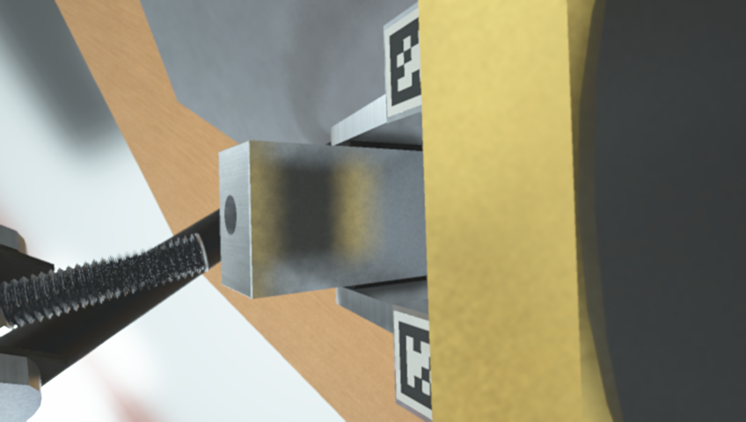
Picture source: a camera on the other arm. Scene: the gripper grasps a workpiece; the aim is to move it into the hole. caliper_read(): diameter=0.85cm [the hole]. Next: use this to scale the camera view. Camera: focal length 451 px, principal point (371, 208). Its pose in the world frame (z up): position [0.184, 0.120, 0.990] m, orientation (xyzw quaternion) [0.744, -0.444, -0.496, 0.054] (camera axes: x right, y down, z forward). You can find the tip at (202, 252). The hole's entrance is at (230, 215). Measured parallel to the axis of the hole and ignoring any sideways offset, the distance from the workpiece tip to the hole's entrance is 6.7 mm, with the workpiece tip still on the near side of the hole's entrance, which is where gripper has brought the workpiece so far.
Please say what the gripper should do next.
Swing the workpiece's back end 12° toward the top of the picture and 7° to the near side, pivoting on its tip. Shift the workpiece 7.2 mm toward the top of the picture and 4.0 mm to the far side. Then push it straight in.

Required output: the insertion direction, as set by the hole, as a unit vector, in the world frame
[-0.33, -0.38, -0.86]

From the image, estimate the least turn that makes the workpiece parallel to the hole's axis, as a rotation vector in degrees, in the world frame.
[-5, 12, -3]

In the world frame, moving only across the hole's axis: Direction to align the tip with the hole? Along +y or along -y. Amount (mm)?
+y, 7.3 mm
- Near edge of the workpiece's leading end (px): (205, 253)
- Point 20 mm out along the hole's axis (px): (121, 218)
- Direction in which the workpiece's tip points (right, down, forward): [0.86, -0.24, 0.46]
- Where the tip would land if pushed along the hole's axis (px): (237, 249)
